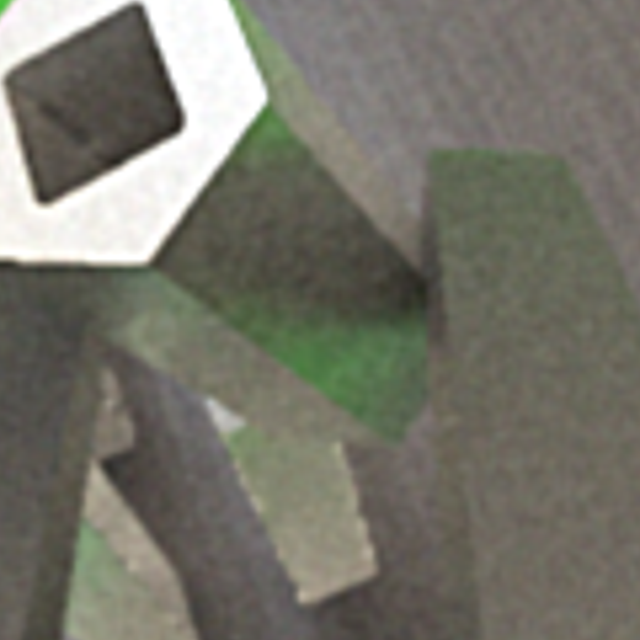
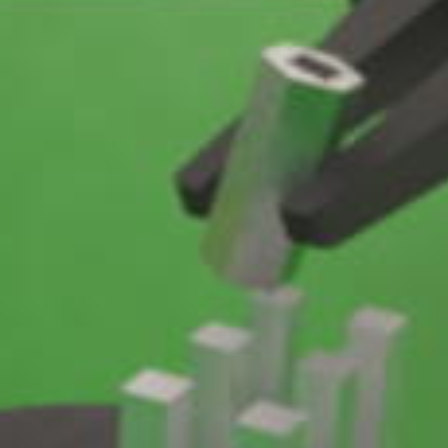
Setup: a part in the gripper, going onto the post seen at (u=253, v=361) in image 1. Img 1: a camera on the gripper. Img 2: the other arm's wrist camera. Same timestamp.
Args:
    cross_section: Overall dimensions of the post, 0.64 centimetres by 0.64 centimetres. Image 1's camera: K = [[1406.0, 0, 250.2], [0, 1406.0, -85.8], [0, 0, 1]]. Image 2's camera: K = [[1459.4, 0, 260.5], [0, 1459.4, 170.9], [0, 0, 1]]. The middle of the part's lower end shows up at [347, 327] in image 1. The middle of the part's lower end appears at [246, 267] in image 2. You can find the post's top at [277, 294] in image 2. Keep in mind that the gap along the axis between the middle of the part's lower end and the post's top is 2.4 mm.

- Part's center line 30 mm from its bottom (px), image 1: [105, 112]
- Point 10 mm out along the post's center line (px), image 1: [226, 289]
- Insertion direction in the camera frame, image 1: [0.14, 0.61, 0.78]
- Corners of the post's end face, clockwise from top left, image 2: [246, 296], [266, 282], [307, 292], [288, 307]
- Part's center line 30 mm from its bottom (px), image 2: [311, 74]
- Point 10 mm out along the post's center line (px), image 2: [282, 226]
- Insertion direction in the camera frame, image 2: [-0.07, 0.95, 0.30]
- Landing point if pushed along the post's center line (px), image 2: [245, 283]
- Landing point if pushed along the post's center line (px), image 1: [351, 343]
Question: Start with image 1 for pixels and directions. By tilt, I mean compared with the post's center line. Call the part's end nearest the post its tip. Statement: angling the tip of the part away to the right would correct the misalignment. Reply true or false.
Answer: false
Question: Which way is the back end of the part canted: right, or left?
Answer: It's canted left.
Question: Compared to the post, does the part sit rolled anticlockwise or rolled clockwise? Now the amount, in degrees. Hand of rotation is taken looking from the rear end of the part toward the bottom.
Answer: Clockwise, 1 deg
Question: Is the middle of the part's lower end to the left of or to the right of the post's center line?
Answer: Right
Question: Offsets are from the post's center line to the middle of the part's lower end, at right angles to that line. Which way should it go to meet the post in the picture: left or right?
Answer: Left
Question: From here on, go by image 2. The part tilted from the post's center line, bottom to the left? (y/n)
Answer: Yes
